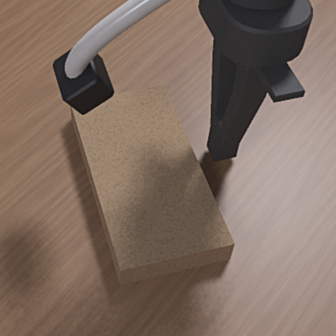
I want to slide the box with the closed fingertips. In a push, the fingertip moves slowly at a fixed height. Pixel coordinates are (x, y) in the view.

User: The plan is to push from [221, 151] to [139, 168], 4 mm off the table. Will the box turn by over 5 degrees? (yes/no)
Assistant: yes
